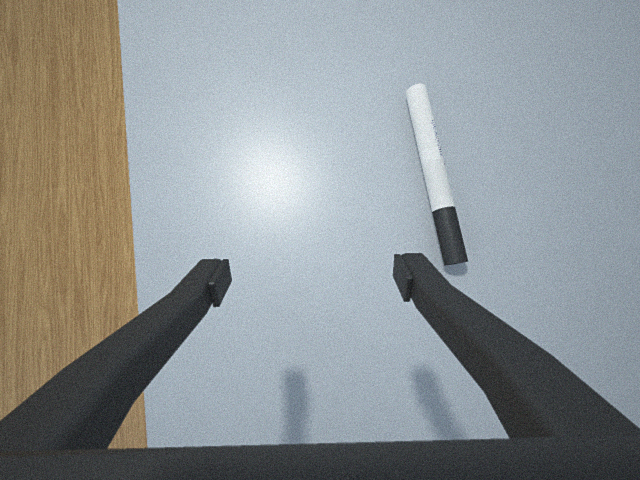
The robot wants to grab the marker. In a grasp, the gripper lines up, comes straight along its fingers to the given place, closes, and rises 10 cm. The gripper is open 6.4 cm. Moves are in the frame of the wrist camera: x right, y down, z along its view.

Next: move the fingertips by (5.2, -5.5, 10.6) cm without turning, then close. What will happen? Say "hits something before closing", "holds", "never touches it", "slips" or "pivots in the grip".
hits something before closing

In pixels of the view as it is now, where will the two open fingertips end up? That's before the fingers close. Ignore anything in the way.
(342, 181) and (428, 179)

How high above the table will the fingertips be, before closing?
1.1 cm
